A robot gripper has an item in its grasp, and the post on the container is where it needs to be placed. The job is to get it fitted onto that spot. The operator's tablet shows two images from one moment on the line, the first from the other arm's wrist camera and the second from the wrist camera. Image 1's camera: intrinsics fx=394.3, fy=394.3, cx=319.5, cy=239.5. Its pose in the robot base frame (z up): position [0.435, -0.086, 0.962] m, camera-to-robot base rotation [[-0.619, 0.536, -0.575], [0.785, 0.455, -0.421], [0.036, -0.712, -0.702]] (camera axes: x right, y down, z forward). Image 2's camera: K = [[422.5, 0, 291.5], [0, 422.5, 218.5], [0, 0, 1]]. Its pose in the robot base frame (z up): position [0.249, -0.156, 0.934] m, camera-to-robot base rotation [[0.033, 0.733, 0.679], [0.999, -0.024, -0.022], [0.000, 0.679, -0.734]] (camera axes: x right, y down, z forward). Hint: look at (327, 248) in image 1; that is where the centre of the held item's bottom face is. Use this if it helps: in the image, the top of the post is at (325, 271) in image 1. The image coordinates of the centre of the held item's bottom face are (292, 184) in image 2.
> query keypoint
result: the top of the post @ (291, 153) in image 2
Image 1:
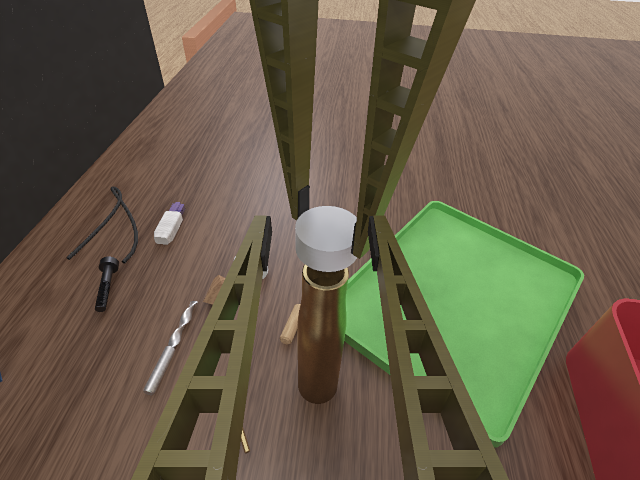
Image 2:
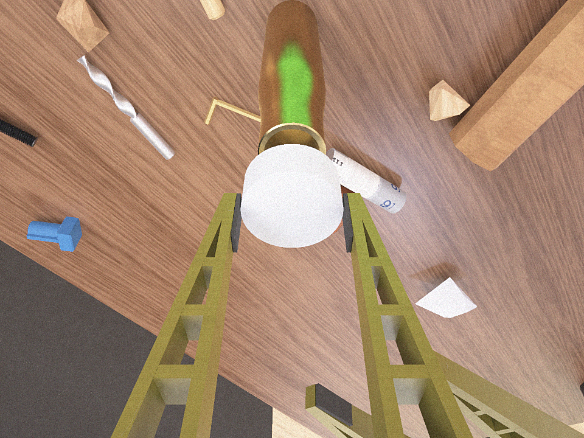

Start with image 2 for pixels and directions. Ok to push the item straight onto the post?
Yes. It's lined up and straight, so push it straight on.

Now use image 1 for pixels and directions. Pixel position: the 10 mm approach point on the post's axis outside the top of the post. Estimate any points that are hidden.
(326, 257)

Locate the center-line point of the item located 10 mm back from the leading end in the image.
(328, 232)

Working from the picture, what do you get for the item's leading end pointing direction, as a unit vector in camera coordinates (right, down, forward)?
[-0.04, 0.71, 0.70]

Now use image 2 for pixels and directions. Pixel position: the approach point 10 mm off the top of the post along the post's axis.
(291, 171)

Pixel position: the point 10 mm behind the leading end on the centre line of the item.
(292, 205)

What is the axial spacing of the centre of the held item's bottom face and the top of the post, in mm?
16.4 mm

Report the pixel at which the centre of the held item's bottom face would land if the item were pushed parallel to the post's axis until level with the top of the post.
(292, 153)

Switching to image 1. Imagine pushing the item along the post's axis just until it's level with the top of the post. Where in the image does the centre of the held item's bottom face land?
(325, 271)
